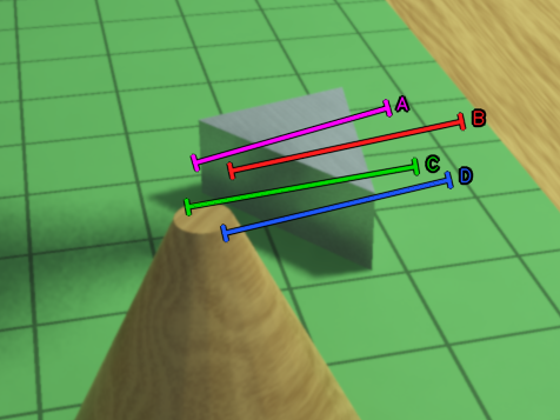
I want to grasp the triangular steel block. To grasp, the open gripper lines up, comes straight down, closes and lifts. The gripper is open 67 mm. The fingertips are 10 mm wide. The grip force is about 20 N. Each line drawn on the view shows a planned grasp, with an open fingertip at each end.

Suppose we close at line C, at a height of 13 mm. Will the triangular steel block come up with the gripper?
Yes.
